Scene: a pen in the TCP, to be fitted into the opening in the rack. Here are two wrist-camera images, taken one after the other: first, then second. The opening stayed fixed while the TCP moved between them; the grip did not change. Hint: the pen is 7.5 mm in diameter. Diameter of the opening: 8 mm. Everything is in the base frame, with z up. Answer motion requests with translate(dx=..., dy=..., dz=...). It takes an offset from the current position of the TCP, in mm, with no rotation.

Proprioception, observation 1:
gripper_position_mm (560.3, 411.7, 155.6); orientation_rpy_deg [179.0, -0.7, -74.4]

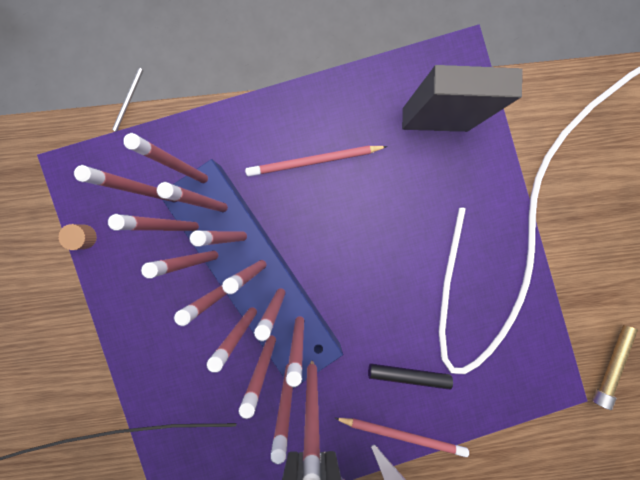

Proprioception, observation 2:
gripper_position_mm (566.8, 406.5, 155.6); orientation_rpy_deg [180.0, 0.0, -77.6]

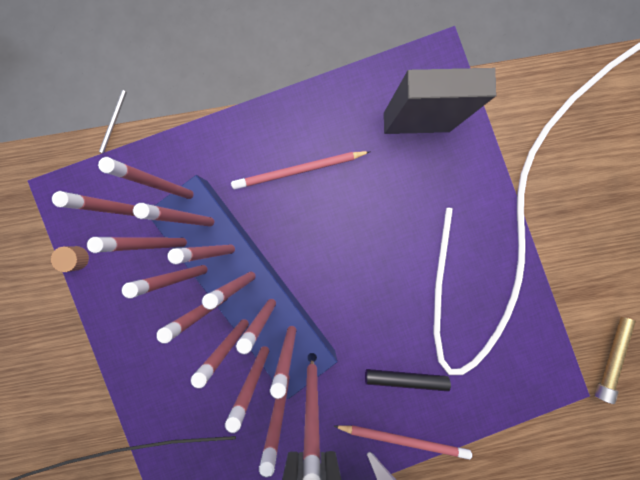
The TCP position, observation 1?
(560.3, 411.7, 155.6)
